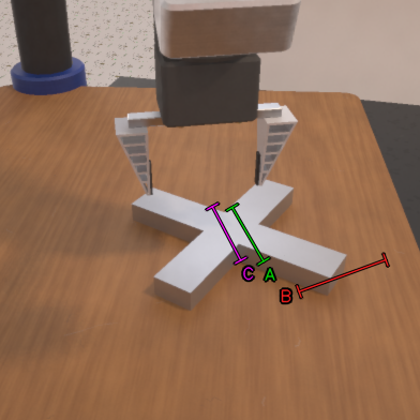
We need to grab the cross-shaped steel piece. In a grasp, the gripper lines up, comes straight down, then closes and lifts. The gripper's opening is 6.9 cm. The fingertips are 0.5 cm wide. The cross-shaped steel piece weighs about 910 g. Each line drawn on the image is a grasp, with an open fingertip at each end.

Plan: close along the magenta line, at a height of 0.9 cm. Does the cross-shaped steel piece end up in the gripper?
Yes
